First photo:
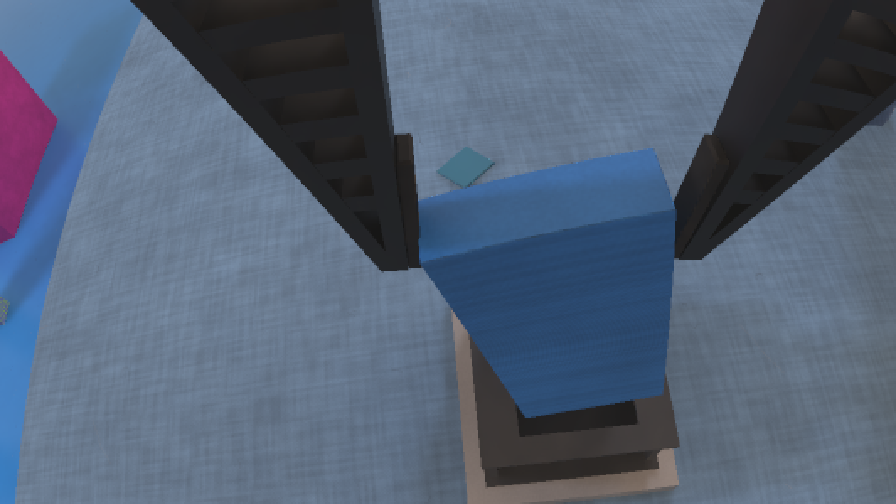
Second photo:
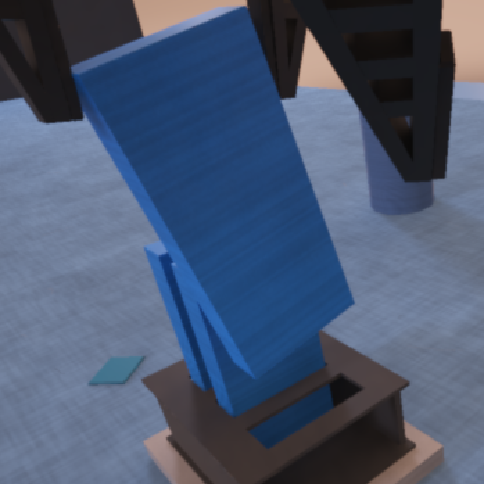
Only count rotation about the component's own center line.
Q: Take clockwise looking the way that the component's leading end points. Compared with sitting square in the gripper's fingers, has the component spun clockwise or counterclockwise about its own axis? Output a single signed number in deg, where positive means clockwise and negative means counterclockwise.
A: -0.1
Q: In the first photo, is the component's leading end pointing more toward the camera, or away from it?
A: away
